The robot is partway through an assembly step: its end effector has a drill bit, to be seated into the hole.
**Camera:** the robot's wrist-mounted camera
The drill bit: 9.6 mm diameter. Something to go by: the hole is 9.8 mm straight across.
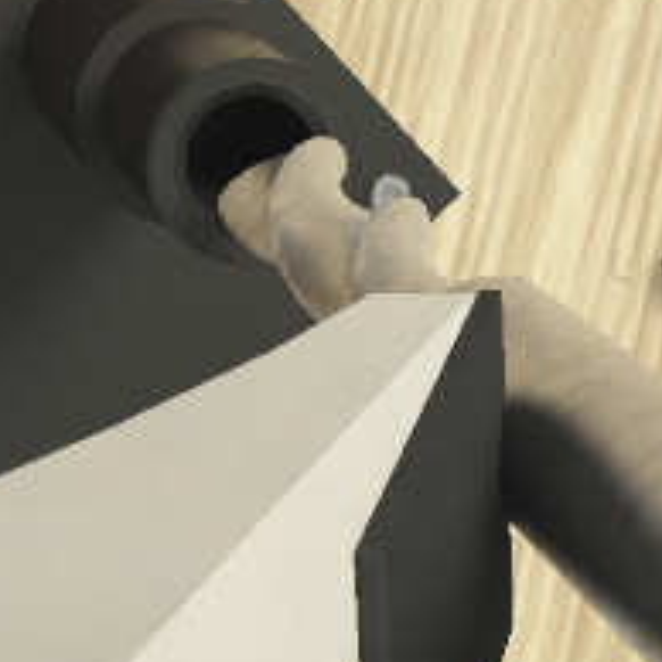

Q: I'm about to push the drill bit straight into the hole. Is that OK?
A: Yes. It's lined up and straight, so slide it straight in.
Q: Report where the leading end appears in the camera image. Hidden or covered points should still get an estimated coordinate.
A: (282, 185)
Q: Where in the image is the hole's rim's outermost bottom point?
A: (256, 226)
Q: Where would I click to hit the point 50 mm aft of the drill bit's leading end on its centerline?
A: (463, 343)
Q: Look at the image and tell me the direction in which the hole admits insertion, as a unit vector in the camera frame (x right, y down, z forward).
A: [-0.40, -0.14, 0.91]
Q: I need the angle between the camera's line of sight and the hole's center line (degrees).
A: 14.0 deg
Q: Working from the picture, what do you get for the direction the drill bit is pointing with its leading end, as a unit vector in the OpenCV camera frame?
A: [-0.40, -0.14, 0.91]
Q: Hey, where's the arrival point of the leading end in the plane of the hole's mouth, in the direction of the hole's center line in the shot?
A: (254, 161)
